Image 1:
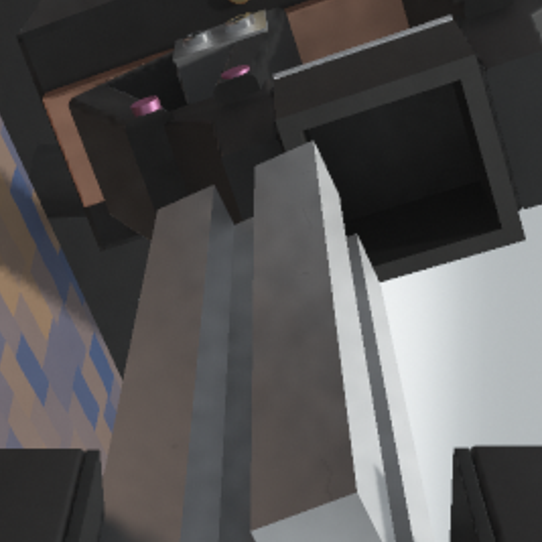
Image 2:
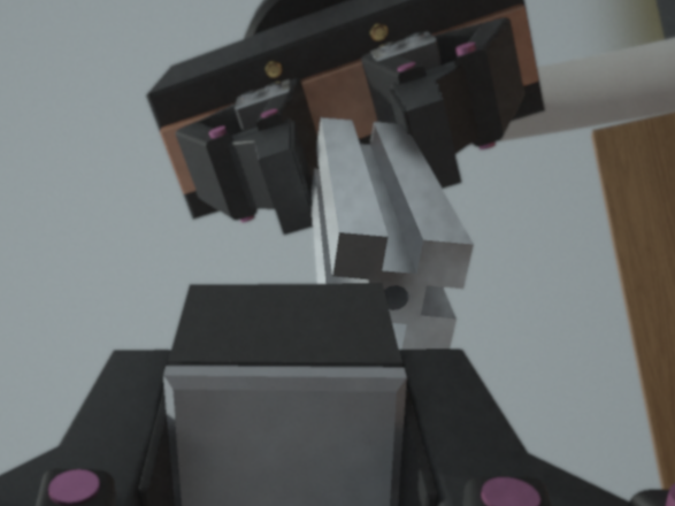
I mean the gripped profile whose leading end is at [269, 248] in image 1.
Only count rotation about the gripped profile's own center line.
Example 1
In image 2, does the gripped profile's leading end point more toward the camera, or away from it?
Toward
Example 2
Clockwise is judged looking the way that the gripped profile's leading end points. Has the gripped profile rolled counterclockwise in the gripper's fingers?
Yes
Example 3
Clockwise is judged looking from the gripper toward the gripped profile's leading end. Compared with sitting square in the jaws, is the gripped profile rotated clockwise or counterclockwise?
Counterclockwise
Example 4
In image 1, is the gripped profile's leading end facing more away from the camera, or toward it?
Away
